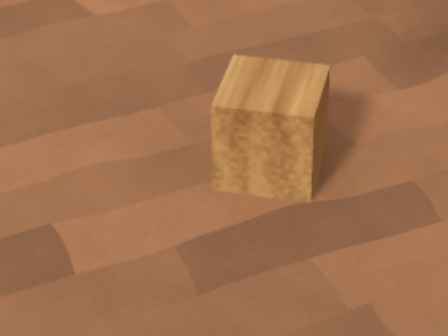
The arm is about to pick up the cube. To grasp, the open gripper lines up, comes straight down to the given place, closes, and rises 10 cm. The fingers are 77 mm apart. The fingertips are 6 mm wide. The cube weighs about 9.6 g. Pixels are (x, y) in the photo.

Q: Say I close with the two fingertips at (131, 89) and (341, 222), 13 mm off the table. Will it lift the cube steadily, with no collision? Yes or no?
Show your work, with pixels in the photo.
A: Way in: clear.
The fingers overlap it by 12 mm from their tips.
They only catch its edge, so the first finger pushes it aside.
Answer: No
